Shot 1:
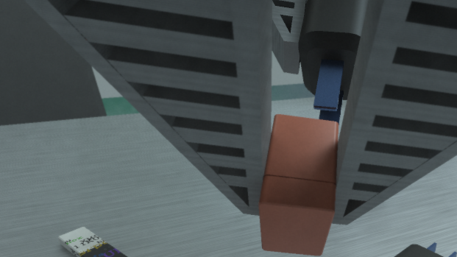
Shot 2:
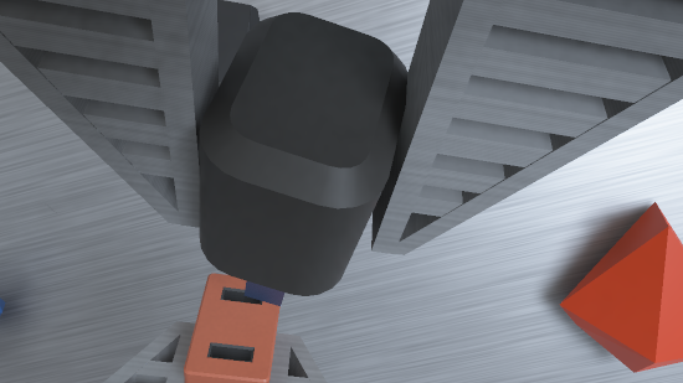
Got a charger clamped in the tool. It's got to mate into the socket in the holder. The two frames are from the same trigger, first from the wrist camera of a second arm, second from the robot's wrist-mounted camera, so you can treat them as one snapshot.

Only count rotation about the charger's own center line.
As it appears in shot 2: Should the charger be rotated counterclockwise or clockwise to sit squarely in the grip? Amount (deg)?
counterclockwise, 9.2°

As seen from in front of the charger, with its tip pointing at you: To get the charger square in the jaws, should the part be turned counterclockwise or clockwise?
clockwise

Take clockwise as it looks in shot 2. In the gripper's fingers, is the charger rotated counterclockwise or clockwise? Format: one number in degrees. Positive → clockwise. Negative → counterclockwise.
9.2
